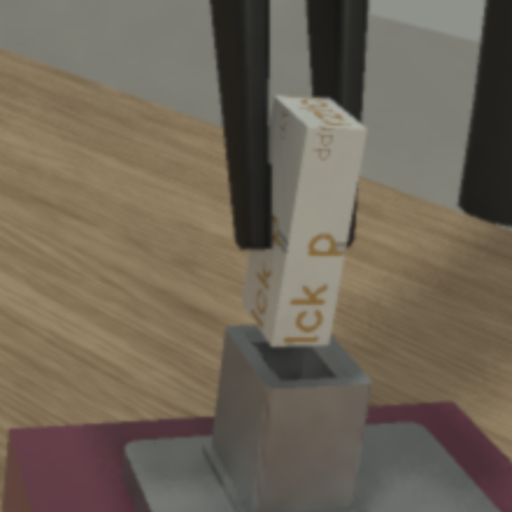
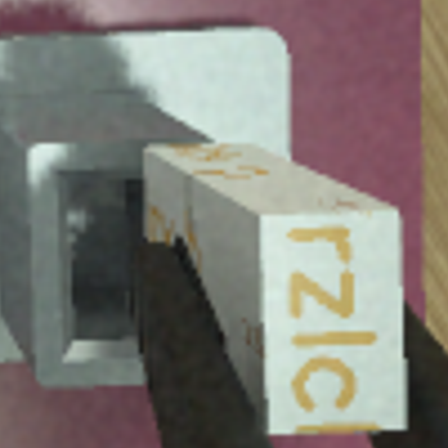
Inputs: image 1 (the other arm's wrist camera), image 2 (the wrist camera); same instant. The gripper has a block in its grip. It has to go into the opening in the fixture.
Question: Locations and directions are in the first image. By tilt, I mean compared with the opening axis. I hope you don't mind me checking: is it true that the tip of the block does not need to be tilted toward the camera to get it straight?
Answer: No
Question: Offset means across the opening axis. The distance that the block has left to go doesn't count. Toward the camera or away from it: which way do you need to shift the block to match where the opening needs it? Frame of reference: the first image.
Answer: Away
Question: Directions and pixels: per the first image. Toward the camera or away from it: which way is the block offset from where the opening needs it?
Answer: Toward
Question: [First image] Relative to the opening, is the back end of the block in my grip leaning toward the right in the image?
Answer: Yes
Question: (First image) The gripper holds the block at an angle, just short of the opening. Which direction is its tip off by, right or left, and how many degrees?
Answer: Left, 1.8 degrees
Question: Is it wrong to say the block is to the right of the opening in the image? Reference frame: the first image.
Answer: Yes
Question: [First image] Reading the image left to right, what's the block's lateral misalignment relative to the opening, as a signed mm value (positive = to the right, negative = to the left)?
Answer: -3.7 mm
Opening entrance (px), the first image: [296, 353]
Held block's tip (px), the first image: [284, 323]
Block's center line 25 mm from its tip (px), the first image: [301, 220]
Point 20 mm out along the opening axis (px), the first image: [307, 273]
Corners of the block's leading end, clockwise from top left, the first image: [241, 303], [295, 302], [328, 345], [271, 346]
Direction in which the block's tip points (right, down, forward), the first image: [-0.16, 0.95, 0.27]
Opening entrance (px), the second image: [126, 263]
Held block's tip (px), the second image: [198, 228]
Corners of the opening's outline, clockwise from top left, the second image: [71, 184], [176, 179], [180, 341], [76, 345]
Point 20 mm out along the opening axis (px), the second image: [164, 302]
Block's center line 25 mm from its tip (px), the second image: [256, 269]
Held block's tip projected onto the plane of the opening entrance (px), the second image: [176, 210]
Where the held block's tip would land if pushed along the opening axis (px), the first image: [278, 368]
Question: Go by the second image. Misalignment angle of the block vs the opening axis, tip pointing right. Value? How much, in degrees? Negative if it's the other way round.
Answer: 1.1
